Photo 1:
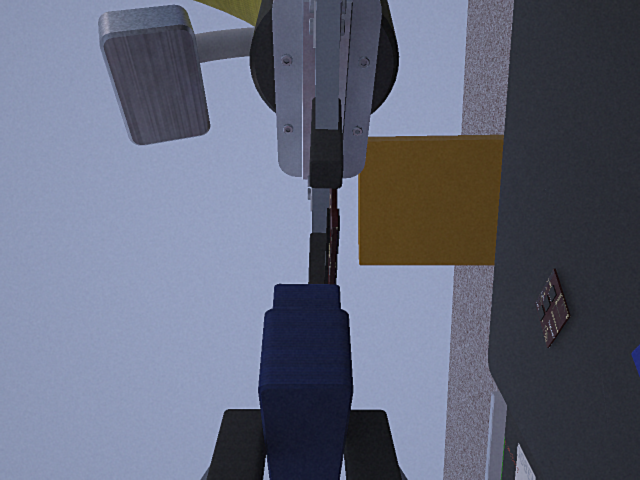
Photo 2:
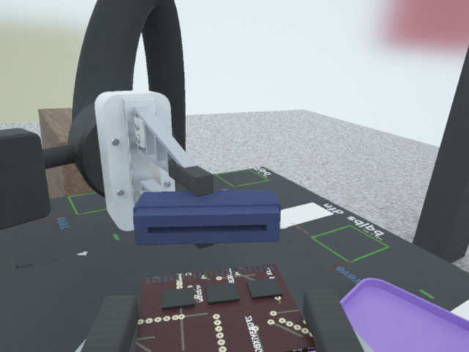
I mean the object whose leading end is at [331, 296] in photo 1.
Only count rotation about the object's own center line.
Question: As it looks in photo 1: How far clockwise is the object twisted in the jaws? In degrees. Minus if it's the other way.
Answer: 0
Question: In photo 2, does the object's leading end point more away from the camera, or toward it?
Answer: away
